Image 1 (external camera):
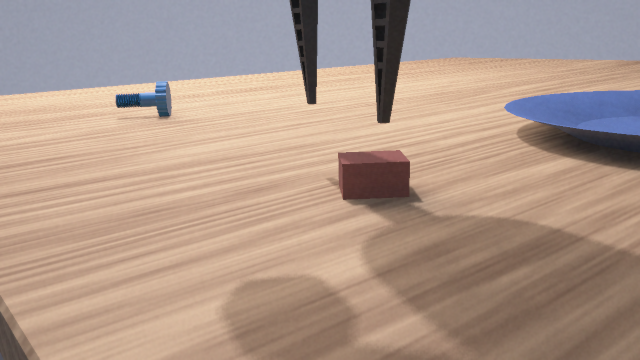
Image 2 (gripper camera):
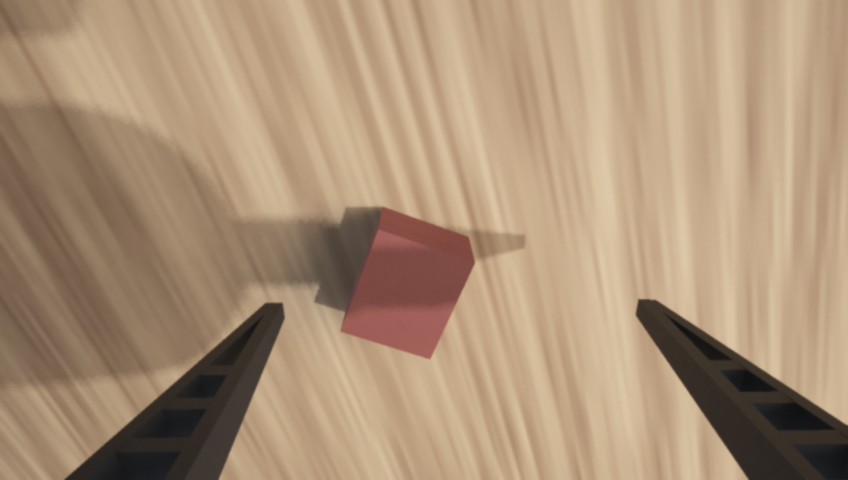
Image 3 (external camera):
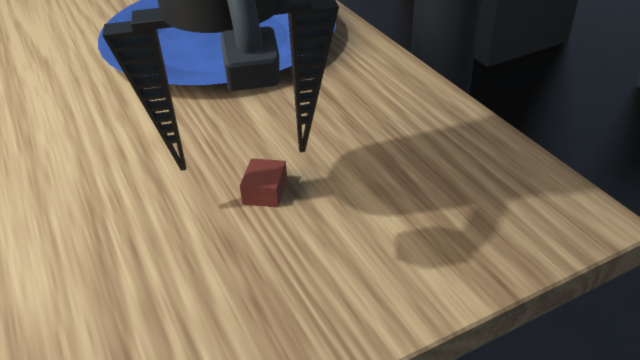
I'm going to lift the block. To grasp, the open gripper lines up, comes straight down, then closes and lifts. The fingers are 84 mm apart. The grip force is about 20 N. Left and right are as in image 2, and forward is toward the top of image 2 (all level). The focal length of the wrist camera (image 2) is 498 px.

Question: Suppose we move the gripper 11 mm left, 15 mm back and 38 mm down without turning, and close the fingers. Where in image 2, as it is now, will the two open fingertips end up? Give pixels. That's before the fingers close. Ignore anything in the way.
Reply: (285, 290) and (548, 288)

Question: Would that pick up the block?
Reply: Yes.

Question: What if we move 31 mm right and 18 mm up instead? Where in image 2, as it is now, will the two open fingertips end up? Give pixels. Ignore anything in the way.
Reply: (416, 355) and (824, 351)
